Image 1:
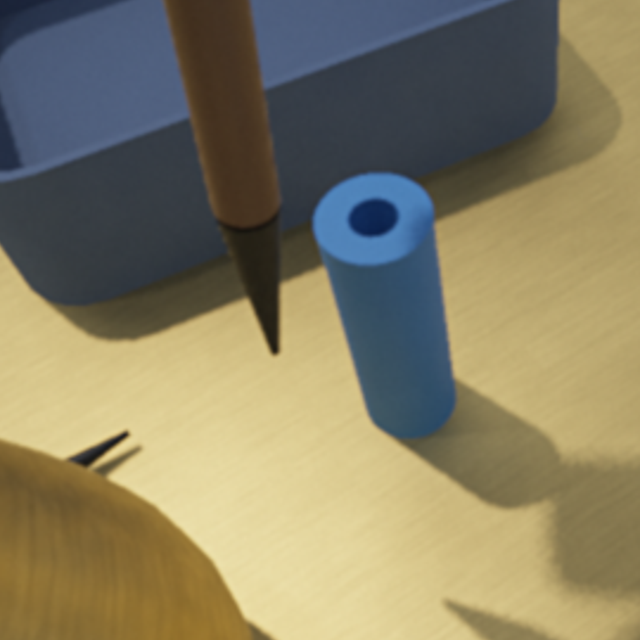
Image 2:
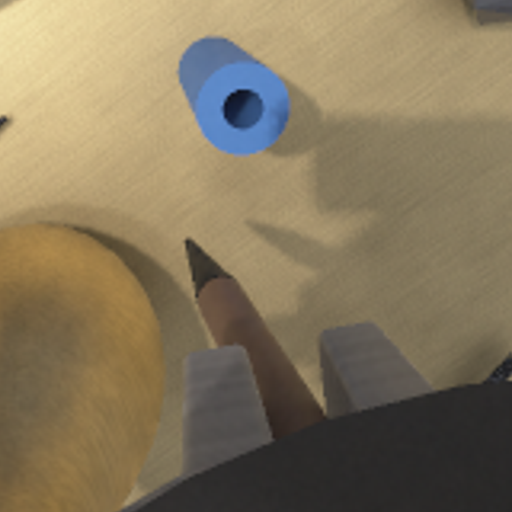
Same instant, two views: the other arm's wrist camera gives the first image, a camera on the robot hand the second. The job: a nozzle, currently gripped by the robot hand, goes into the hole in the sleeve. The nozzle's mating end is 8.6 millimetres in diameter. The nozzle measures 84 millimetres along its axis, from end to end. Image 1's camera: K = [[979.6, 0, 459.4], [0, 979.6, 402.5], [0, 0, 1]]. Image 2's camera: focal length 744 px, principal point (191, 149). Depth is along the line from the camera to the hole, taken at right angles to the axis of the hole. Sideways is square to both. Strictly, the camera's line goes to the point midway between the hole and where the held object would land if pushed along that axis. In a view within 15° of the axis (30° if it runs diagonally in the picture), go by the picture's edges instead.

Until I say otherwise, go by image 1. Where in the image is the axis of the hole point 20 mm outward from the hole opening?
(355, 129)
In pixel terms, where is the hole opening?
(373, 217)
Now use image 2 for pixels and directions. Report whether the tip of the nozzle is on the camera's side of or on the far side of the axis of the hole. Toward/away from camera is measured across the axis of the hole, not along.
Far side
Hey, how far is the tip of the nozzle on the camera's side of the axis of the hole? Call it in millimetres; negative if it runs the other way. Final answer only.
-22.7
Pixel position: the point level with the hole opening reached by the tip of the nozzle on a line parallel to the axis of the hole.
(187, 238)
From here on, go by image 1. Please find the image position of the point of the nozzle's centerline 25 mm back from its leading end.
(253, 242)
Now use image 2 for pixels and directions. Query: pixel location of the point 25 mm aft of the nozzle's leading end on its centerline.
(212, 283)
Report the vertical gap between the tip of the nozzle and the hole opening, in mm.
2.1
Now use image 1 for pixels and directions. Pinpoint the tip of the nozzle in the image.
(275, 351)
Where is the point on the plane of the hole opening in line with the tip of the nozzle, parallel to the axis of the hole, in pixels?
(278, 359)
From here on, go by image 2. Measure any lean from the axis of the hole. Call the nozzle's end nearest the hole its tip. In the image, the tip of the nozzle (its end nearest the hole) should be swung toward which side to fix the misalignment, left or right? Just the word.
right
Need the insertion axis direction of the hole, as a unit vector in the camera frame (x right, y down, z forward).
[-0.08, -0.24, 0.97]
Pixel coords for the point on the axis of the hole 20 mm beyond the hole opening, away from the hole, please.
(258, 128)
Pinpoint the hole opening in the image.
(243, 109)
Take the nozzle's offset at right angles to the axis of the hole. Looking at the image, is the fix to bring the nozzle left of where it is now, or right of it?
The fix is to bring it right.
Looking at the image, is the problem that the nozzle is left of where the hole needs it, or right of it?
It's left of it.
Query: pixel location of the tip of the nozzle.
(188, 241)
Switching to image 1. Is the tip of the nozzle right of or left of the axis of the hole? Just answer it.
Left
